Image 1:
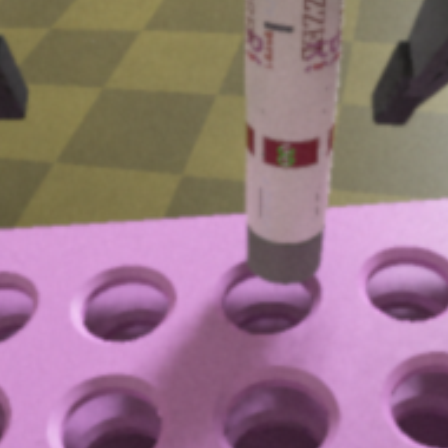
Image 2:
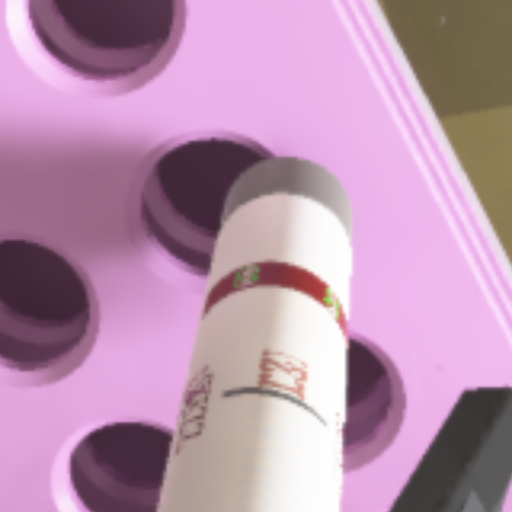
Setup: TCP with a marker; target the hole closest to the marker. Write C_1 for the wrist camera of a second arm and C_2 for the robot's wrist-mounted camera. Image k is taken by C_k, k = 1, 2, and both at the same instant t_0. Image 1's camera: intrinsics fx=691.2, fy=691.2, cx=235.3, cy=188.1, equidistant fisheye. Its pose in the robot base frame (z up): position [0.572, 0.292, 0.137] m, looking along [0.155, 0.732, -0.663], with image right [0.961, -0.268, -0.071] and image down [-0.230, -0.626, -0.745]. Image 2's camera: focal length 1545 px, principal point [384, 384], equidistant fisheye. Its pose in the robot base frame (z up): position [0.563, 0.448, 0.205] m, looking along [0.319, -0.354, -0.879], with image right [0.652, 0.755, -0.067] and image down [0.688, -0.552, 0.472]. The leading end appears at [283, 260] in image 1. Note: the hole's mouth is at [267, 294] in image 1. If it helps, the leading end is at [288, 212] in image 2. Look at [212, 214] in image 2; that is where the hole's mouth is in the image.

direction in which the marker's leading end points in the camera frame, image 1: [0.01, 0.78, 0.63]
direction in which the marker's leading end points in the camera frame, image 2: [0.00, -0.50, 0.86]
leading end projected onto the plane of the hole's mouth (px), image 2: [288, 210]
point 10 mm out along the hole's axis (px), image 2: [203, 243]

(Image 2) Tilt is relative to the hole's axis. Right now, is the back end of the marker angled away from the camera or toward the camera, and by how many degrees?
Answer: Away from the camera, 4 degrees

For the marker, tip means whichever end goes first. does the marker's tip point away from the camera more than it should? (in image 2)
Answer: no
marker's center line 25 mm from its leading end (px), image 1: [288, 163]
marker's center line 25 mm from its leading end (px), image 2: [275, 306]
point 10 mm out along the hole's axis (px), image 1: [264, 257]
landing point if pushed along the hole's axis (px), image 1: [283, 262]

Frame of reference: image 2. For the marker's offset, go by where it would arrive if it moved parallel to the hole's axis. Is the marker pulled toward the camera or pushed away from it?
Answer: pulled

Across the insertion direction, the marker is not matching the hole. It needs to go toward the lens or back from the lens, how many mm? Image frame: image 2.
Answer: Back from the lens, 3 mm.

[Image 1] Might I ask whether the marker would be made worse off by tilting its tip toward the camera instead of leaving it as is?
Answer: No
